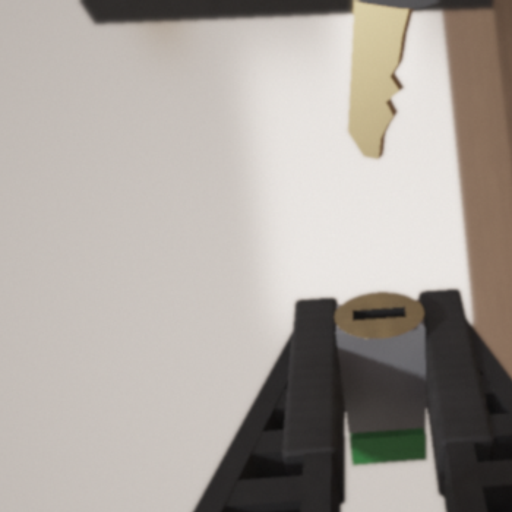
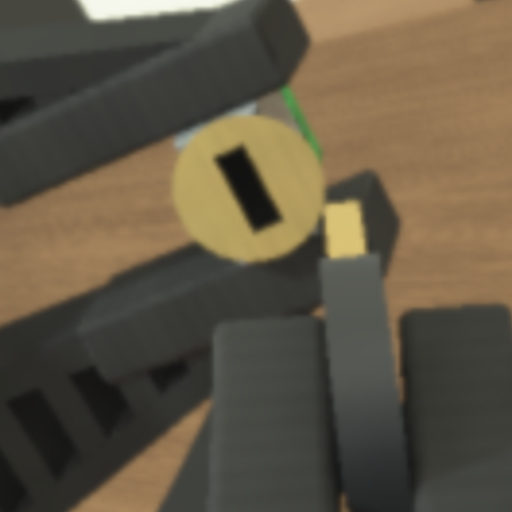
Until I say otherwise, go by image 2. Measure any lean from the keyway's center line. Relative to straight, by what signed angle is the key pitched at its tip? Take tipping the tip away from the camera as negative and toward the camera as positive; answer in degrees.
+8°

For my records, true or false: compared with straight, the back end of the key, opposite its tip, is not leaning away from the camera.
False

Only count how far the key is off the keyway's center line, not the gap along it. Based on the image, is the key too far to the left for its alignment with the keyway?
No

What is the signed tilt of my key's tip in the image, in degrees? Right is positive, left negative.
-3°

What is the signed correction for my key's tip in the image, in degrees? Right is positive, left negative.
3°

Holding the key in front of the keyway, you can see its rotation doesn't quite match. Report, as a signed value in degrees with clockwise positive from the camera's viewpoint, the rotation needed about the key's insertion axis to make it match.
-20 degrees

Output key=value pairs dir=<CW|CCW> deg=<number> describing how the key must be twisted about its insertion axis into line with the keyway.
dir=CCW deg=20

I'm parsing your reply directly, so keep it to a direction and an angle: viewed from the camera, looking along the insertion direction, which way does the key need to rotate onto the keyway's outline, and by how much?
counterclockwise 20°

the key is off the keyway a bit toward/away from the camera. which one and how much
toward, 3.5 mm

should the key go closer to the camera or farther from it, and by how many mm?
farther from the camera, 3.5 mm
